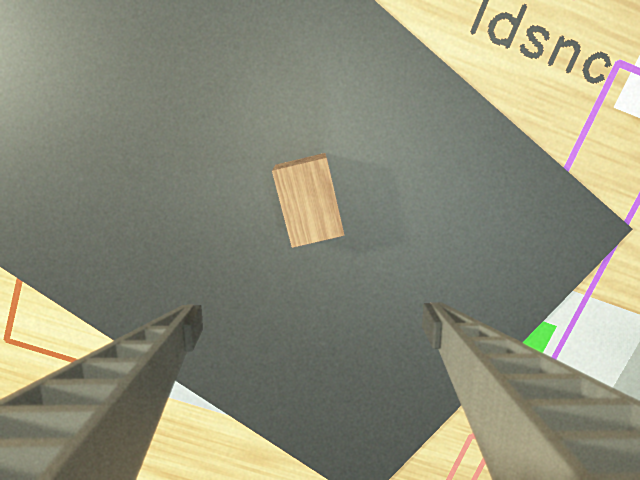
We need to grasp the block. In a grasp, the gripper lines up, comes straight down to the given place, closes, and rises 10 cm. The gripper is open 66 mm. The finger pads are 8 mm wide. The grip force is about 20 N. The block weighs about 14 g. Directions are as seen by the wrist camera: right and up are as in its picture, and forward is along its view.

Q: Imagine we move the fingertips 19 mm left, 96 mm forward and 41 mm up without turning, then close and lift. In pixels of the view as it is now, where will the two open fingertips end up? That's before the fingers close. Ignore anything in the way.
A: (210, 202) and (344, 202)

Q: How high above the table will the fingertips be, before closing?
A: 14 mm

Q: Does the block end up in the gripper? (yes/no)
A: yes

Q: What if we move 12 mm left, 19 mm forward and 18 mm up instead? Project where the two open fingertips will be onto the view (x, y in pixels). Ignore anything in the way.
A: (179, 255) and (374, 254)

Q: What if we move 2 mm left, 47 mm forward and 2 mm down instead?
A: (224, 303) and (392, 301)

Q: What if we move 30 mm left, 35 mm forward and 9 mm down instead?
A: (143, 327) and (321, 325)

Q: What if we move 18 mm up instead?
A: (202, 257) and (422, 255)
